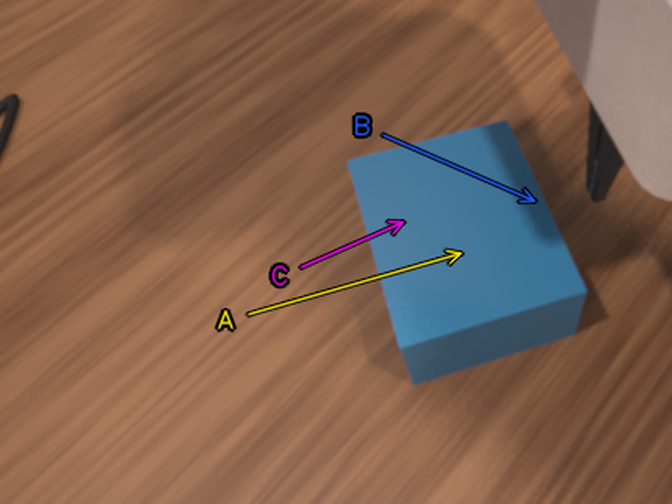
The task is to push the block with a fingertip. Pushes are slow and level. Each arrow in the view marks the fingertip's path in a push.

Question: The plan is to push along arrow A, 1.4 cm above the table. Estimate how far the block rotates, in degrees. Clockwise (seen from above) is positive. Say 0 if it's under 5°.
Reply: 0

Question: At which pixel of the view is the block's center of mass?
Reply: [461, 248]

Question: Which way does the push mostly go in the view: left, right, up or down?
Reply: right

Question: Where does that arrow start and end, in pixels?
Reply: From [248, 314] to [460, 253]
